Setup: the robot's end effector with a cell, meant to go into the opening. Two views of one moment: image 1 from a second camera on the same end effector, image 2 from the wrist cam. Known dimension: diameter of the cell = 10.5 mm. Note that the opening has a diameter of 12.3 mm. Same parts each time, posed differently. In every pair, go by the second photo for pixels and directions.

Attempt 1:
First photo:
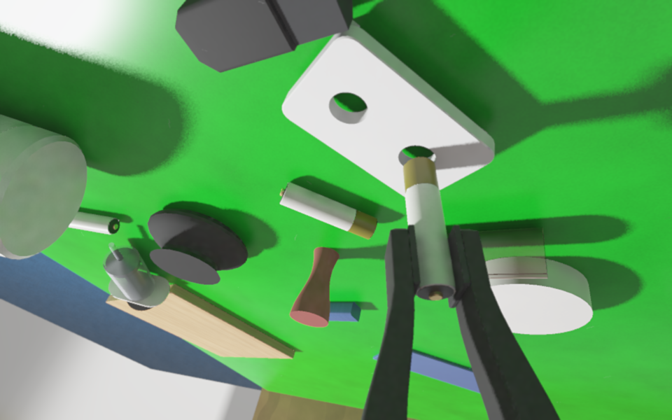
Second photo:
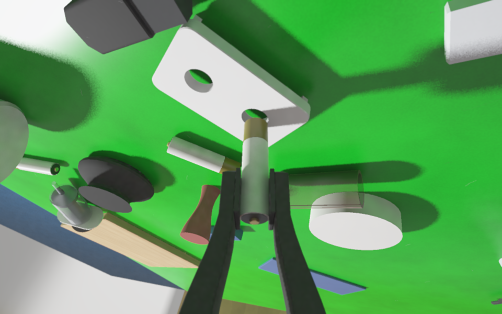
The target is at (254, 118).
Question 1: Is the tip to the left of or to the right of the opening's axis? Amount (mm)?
1.3 mm right
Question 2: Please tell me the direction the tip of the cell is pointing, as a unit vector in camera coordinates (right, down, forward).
[0.02, -0.81, 0.58]

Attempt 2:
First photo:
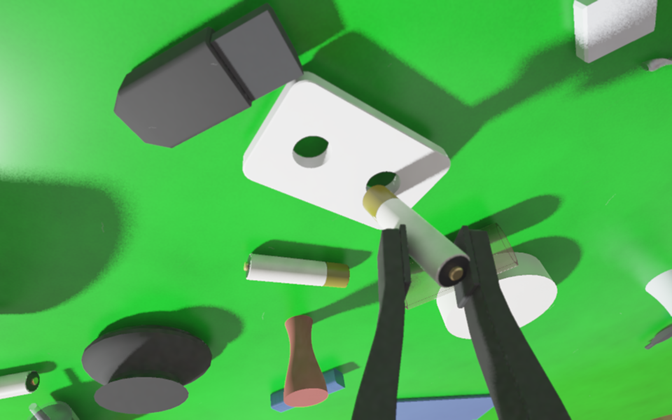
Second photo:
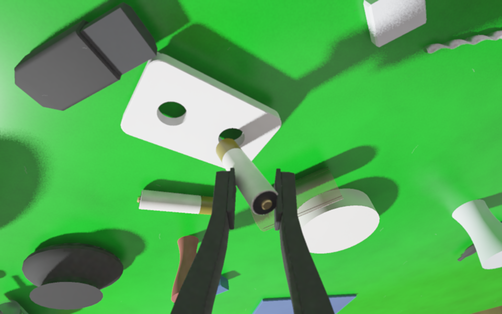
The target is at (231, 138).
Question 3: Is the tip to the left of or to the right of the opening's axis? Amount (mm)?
3.0 mm left
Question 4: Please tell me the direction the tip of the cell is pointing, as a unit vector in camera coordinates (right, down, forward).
[-0.37, -0.44, 0.82]

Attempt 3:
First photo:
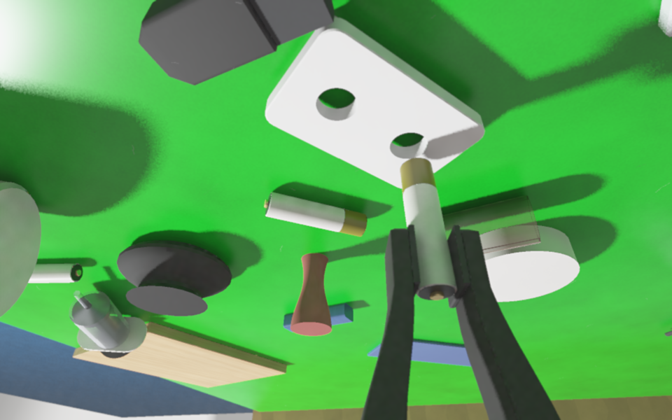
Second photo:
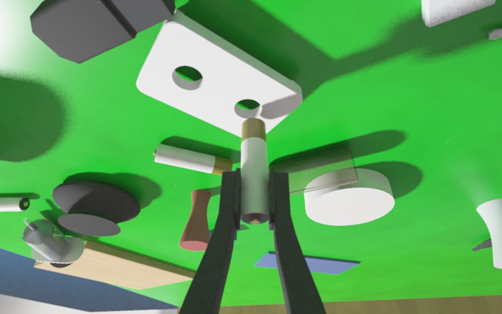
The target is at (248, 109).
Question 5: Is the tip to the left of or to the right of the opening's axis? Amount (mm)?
2.6 mm right
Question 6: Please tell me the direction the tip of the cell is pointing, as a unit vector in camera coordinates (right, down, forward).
[-0.01, -0.81, 0.59]

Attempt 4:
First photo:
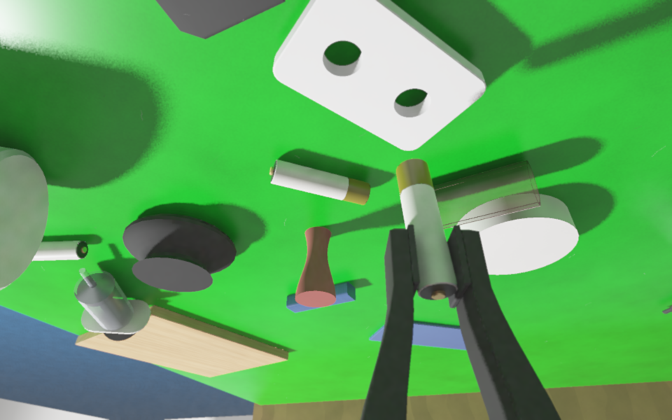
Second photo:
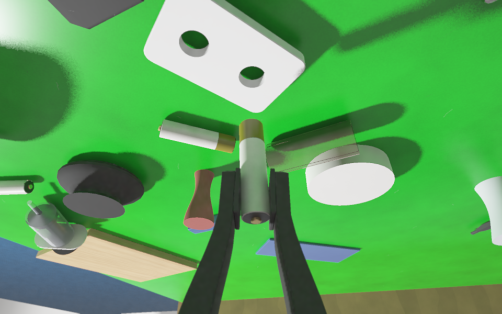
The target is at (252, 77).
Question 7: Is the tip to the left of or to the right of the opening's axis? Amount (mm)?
0.3 mm left
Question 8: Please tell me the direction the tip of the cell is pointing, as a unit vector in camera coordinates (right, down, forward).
[-0.04, -0.80, 0.60]

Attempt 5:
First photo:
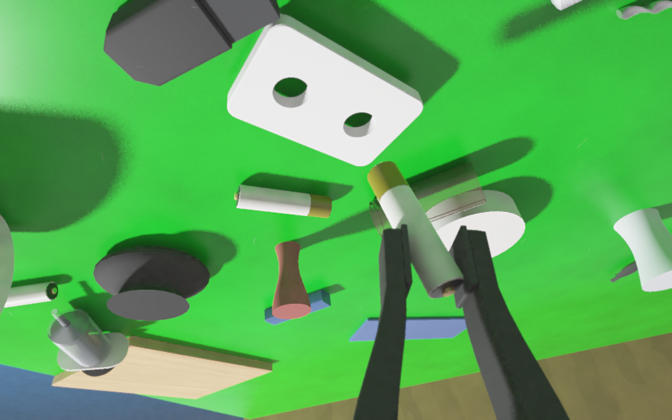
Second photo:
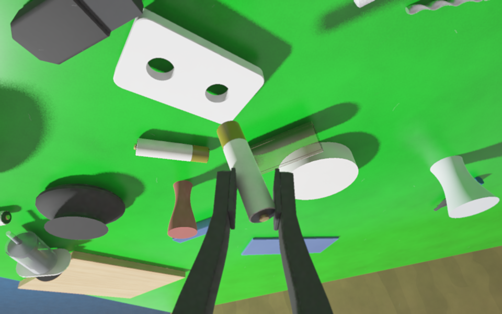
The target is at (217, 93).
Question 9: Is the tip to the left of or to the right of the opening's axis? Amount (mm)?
3.3 mm right
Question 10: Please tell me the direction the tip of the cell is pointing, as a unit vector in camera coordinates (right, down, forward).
[-0.33, -0.75, 0.57]
